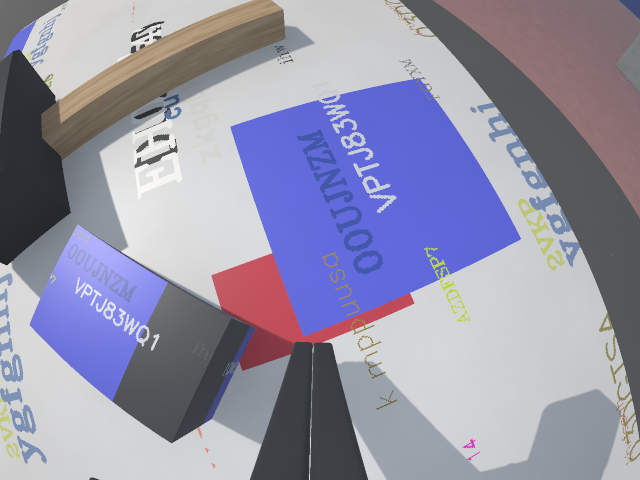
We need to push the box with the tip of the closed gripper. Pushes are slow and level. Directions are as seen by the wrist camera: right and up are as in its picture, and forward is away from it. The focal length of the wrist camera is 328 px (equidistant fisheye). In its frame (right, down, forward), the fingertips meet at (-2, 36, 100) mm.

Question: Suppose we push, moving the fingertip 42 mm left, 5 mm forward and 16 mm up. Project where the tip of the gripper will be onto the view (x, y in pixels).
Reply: (190, 300)

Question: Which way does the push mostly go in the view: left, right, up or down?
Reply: left

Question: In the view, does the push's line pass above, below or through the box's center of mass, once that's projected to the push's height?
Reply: Above it

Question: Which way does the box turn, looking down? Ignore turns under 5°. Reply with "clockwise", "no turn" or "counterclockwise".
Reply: counterclockwise

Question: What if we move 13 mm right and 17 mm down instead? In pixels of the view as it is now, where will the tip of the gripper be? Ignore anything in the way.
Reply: (350, 400)

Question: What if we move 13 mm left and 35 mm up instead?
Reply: (271, 244)
